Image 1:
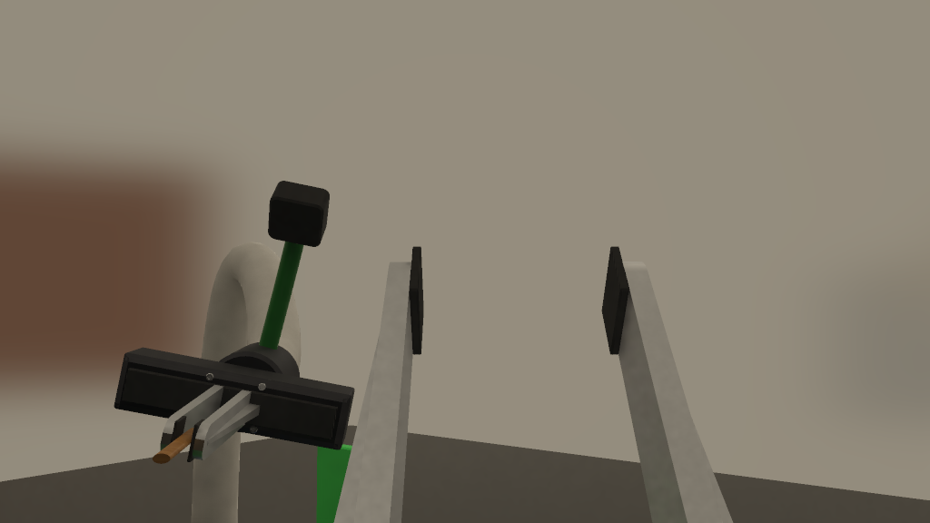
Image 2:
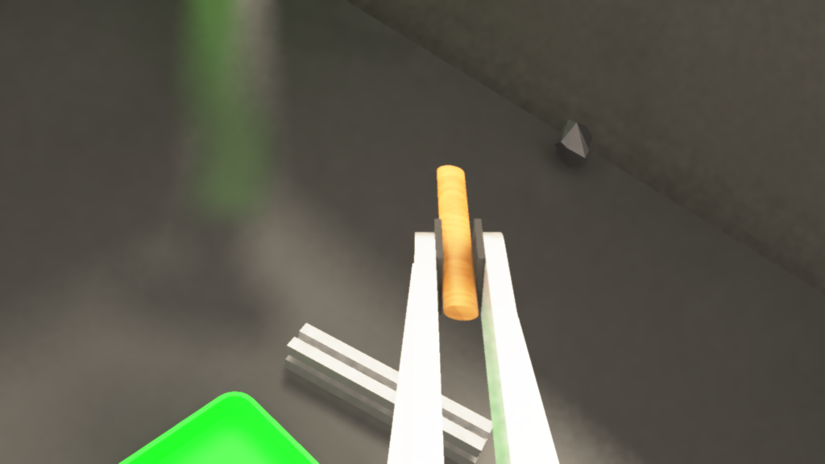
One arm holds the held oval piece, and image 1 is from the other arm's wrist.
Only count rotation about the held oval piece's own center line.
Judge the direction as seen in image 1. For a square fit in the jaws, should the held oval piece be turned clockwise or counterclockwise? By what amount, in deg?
11.2° clockwise
